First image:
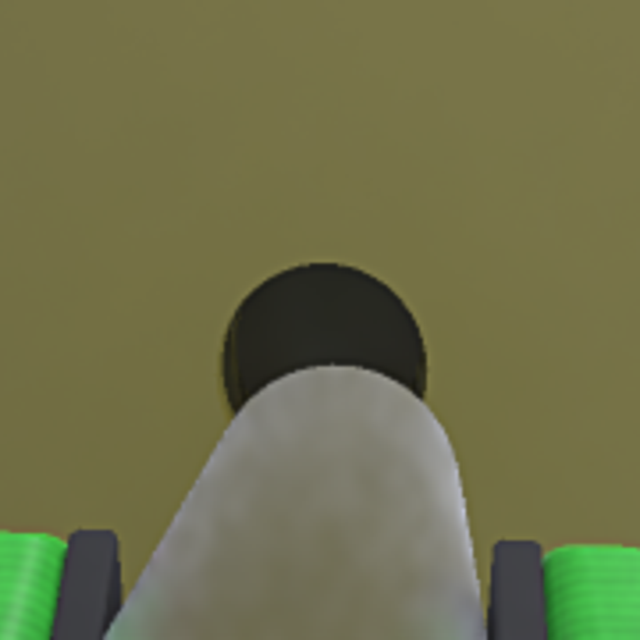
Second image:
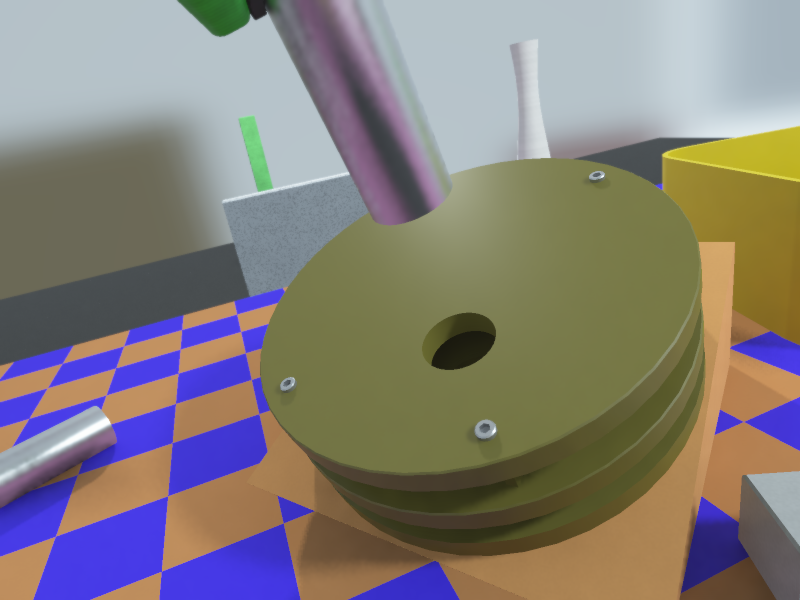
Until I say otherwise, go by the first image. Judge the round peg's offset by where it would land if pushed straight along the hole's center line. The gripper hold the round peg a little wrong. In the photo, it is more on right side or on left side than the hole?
Right side
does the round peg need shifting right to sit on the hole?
no
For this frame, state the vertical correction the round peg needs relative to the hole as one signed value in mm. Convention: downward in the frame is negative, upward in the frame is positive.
+3.1 mm
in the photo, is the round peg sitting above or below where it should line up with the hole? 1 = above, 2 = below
2
